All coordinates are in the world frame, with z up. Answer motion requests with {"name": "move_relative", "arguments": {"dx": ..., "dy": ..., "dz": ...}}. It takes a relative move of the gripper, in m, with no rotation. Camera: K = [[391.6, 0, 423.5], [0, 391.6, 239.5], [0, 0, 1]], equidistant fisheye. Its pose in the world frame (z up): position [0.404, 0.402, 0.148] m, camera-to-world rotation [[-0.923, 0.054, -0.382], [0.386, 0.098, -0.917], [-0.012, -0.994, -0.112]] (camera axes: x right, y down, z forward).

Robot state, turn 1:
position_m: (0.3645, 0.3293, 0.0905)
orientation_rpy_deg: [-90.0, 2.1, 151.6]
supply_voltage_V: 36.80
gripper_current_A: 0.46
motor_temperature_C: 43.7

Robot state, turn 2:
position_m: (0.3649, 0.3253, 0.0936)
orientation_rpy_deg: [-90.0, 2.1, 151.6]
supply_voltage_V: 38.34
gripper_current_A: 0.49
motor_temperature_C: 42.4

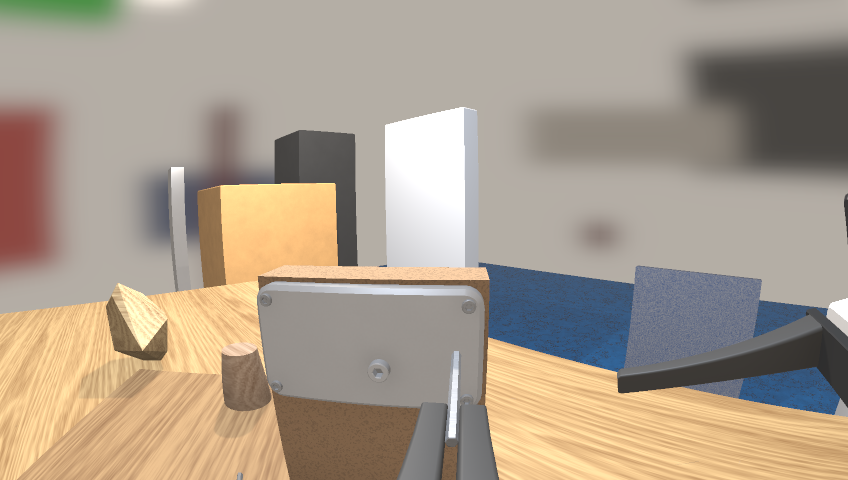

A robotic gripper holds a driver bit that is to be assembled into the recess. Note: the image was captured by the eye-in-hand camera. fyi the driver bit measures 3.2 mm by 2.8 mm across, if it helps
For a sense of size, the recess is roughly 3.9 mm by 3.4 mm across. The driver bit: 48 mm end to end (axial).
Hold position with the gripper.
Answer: {"name": "move_relative", "arguments": {"dx": 0.0000, "dy": 0.0000, "dz": 0.0000}}

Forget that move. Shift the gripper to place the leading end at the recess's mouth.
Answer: {"name": "move_relative", "arguments": {"dx": 0.0229, "dy": -0.0158, "dz": -0.0096}}

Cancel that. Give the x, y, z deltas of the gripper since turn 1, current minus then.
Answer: (0.0004, -0.0040, 0.0031)
